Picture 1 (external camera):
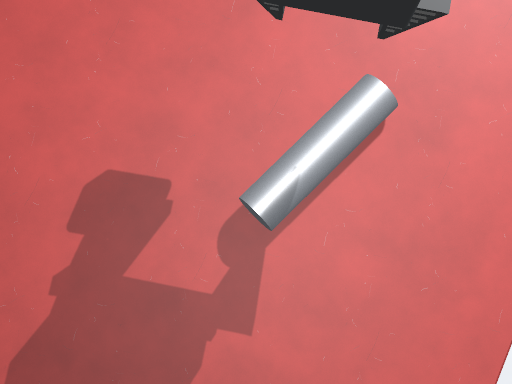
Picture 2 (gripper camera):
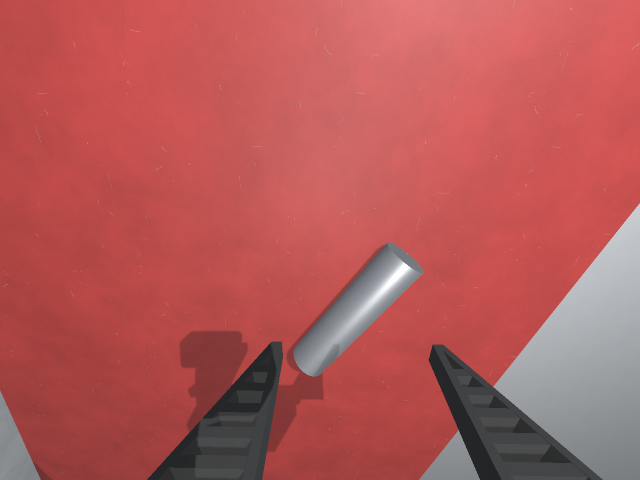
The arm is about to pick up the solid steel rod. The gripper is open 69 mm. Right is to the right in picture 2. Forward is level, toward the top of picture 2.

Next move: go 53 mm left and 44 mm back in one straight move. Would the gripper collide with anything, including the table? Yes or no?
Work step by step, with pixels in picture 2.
Path of the gripper's tip: (356, 351) to (254, 408)
Height above the table: 126 mm to 126 mm
Nothing is in the way.
Answer: No
